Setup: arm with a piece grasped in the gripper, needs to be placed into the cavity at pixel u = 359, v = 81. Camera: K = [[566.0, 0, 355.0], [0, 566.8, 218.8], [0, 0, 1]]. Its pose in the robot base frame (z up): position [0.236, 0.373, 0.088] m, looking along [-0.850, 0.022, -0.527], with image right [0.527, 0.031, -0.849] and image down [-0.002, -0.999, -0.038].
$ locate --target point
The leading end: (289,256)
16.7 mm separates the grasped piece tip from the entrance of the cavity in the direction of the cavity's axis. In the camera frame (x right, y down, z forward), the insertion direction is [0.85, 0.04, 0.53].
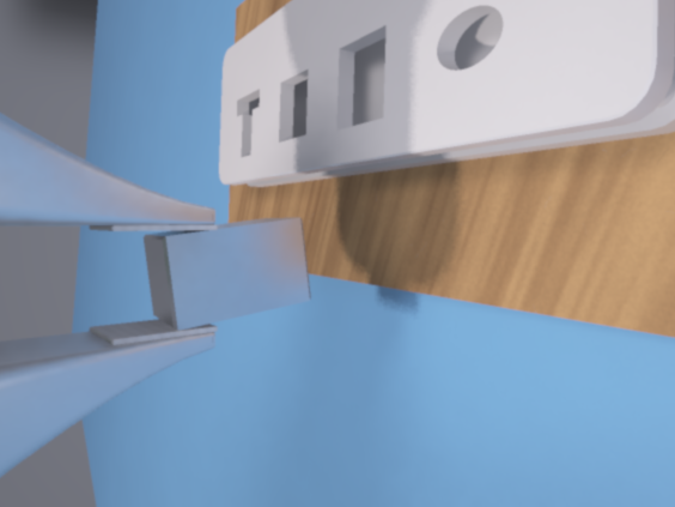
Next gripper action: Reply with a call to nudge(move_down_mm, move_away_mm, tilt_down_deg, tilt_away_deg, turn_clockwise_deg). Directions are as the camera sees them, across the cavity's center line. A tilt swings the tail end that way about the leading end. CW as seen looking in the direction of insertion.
nudge(-40.6, 5.7, -9, 1, 0)

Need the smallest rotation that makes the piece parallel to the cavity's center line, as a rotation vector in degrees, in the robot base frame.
[-9, 0, 0]

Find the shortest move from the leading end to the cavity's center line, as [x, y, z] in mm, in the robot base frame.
[-0.4, 41.0, 0.0]

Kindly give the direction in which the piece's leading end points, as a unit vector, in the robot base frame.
[0.00, 0.16, -0.99]

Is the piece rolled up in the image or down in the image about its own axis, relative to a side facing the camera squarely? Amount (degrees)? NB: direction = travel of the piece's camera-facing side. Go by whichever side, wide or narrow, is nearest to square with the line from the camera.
Down, 7°

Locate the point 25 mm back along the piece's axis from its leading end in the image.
(172,277)

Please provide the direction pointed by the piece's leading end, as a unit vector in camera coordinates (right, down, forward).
[0.84, -0.13, 0.53]

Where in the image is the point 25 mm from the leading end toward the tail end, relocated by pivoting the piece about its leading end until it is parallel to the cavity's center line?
(171,256)

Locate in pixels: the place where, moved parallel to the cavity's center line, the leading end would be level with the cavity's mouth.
(355,256)

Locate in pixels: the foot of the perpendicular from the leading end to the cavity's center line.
(295,68)
